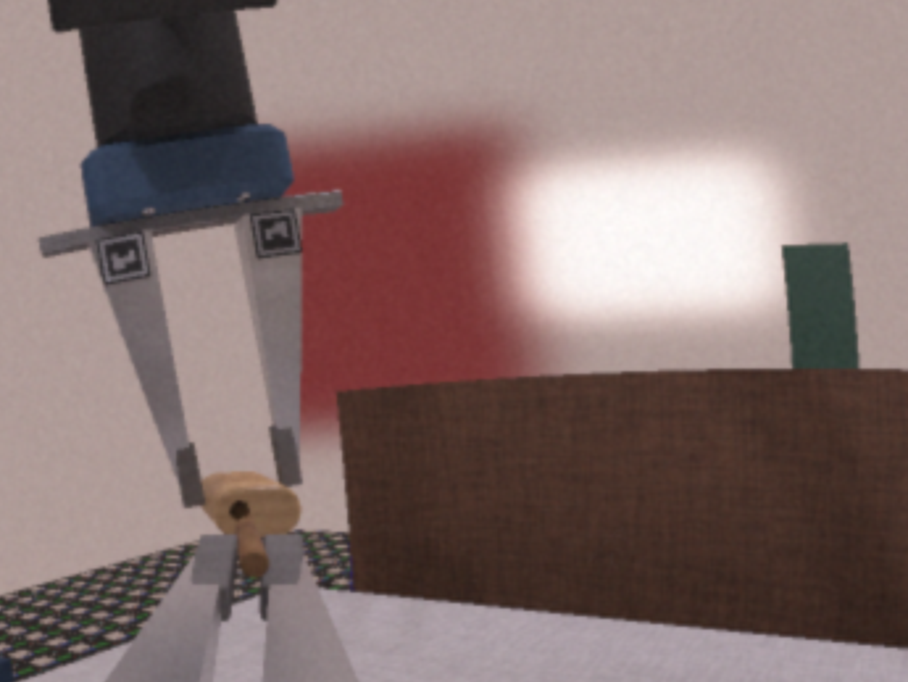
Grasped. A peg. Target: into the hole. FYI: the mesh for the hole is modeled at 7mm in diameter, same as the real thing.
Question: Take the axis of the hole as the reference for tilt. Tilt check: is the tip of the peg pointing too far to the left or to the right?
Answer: right
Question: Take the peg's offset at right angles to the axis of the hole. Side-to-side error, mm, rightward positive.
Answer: -8 mm
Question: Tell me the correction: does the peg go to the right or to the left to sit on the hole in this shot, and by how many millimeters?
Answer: To the right, 8 millimeters
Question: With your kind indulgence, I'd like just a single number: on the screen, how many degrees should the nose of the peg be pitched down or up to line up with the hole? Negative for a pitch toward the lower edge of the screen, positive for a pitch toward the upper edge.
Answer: +3.7°
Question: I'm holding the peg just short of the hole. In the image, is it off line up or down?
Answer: up
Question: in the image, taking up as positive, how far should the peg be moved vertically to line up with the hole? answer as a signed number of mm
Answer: -4 mm
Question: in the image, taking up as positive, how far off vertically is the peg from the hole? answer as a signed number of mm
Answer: +4 mm
